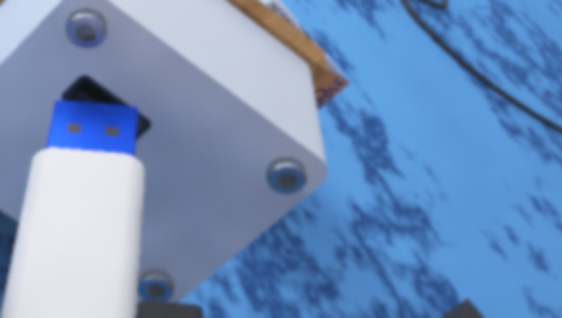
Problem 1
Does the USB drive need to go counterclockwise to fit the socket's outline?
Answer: No
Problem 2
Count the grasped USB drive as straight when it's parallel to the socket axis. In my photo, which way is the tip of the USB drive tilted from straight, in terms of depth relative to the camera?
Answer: Toward the camera
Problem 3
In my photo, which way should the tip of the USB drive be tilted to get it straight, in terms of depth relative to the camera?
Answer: Away from the camera
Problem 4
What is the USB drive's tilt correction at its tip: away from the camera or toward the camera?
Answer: The tip needs 3.9° away from the camera.
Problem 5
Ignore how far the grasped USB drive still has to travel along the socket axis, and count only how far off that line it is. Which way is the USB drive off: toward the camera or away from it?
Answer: Toward the camera, 4.1 mm.
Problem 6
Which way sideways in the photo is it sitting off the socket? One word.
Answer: left
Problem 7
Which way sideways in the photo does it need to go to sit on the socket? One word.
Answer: right
